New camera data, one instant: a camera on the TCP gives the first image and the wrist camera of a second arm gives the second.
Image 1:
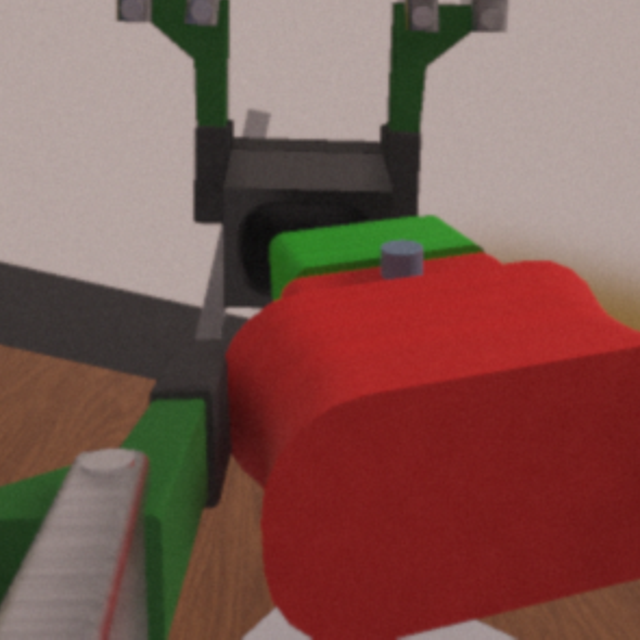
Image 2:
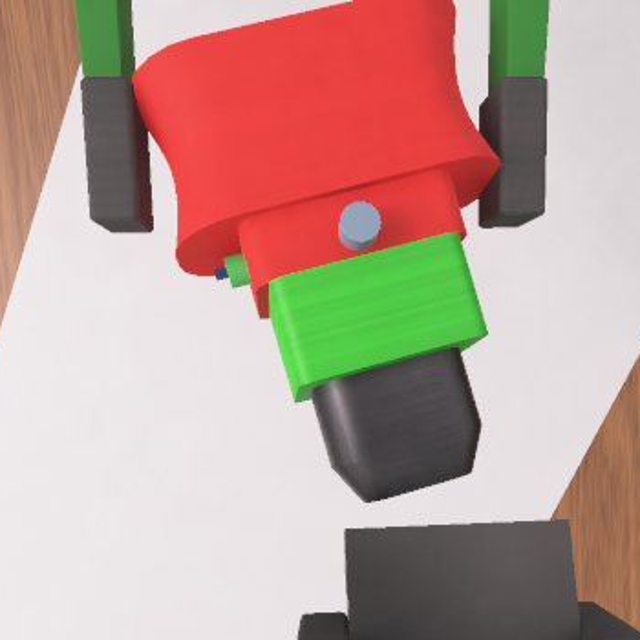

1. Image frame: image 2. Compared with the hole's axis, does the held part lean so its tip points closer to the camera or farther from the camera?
Farther

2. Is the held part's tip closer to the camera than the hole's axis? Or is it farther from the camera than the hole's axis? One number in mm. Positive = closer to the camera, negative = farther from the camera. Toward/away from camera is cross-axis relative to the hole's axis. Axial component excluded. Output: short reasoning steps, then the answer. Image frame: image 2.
Image 2: tip at (416, 487), hole at (443, 528)
Image 1: tip at (328, 262), hole at (306, 251)
Let g be the gap along the axis, d the offset away from image 2's camera, and s the offset to the right in image 2
s ≈ -4.1 mm
In image 2 it looks 7.4 mm out along the axis: 1.0 g - 0.04 d = 7.4
In image 1 it looks 2.2 mm out along the axis: 0.46 g + 0.87 d - 0.16 s = 2.2
Solving: g = 7.3 mm, d = -2.1 mm
Answer: +2.1

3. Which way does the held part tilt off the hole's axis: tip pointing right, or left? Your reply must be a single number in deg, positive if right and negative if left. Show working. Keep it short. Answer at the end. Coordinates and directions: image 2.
Tip at (416, 487)
50 mm back along its center line: (336, 211)
If it were straight, that would be at (398, 219)
The difference has a component of 58.8 px left
At about 5.56 px/mm, that's 58.8 / 5.56 = 10.6 mm
Its back end leans asin(10.6 / 50) = 12° that way, so its tip points right
Answer: +12

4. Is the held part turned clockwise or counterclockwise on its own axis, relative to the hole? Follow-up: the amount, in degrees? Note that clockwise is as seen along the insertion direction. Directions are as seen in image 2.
Counterclockwise, 4°
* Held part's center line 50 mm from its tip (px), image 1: (426, 379)
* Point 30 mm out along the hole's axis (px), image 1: (307, 331)
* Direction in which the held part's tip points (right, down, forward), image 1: [-0.23, -0.16, 0.96]
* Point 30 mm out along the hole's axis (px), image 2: (431, 361)
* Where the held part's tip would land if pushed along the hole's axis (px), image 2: (418, 529)
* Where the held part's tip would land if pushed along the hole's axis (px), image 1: (327, 245)

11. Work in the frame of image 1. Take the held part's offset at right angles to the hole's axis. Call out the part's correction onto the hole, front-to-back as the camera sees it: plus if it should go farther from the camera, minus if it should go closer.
+1.1 mm
